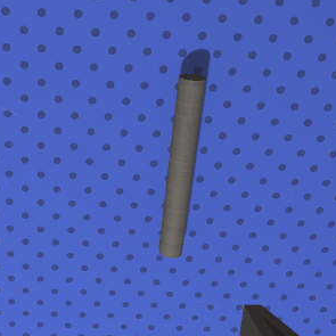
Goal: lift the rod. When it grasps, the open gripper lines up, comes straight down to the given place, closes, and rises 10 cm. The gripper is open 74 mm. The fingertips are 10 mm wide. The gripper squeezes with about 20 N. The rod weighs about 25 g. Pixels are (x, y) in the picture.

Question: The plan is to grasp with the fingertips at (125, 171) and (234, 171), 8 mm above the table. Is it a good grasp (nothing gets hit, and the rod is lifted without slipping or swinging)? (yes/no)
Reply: yes
